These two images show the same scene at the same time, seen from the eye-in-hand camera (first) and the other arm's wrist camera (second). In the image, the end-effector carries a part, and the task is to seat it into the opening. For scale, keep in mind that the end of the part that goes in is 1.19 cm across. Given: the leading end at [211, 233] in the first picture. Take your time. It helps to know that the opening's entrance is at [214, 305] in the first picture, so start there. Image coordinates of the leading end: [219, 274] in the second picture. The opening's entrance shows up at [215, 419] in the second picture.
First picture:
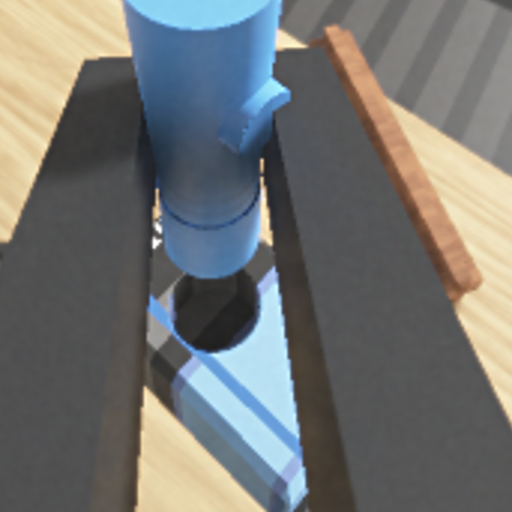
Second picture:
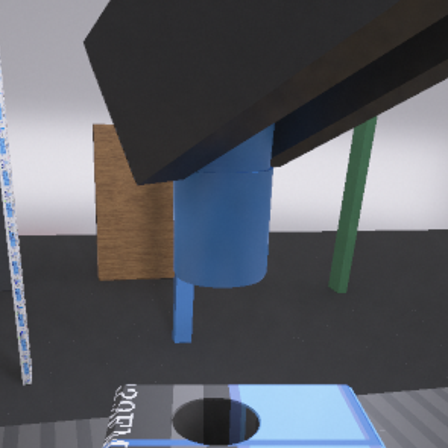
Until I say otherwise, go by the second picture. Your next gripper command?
It's lined up and straight, so guide it straight in.
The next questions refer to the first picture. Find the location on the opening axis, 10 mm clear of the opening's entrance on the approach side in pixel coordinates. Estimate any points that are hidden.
[213, 274]
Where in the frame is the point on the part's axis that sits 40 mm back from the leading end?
[203, 29]
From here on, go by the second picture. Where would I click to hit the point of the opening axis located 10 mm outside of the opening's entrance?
[217, 358]
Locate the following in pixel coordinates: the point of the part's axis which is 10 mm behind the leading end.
[222, 194]
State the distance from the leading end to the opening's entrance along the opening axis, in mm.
22.1 mm
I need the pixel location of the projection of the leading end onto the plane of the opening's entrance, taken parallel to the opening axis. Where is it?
[215, 419]
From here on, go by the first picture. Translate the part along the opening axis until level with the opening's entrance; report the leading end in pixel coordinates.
[214, 305]
